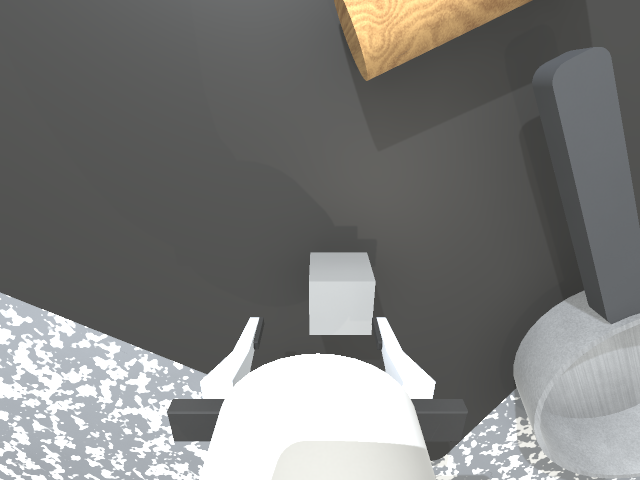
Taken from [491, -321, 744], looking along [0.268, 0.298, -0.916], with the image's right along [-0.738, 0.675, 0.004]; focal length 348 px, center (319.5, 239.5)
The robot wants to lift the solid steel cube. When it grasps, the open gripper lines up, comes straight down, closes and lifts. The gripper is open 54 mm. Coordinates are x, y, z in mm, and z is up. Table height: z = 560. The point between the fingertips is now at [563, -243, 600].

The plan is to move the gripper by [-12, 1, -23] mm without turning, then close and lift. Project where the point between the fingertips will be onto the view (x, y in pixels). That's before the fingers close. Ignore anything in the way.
[336, 284]

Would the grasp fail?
No
